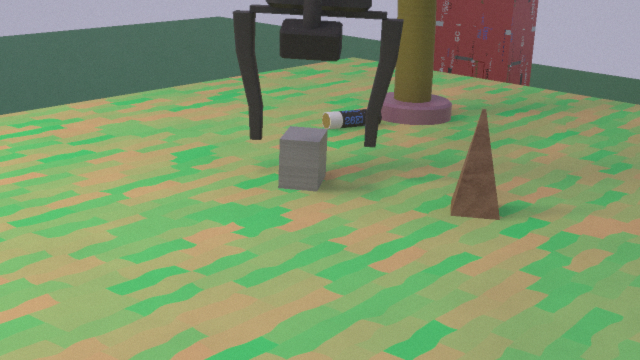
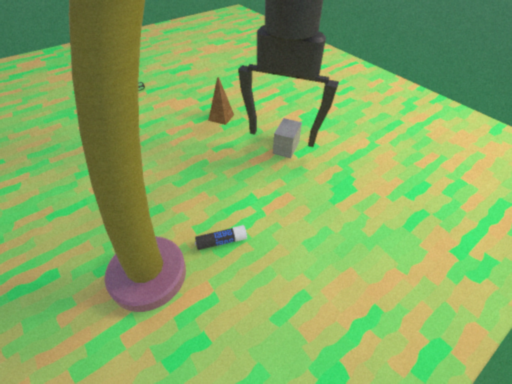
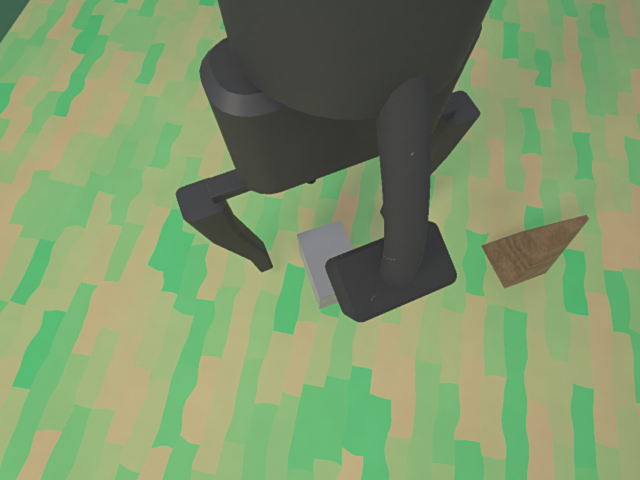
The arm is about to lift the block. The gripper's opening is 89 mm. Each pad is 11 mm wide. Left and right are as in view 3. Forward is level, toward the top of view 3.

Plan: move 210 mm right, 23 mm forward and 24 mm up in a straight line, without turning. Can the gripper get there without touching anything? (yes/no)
no
